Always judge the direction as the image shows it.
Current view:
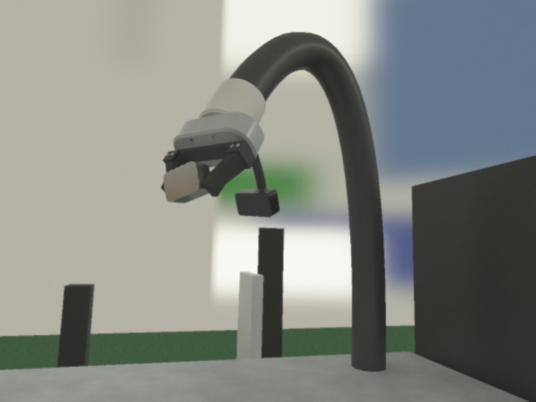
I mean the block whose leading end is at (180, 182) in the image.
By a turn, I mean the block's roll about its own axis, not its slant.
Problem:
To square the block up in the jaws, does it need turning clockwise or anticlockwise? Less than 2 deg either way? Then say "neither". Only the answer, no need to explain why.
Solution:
clockwise
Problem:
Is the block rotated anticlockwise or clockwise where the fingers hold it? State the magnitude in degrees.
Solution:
anticlockwise, 15 deg
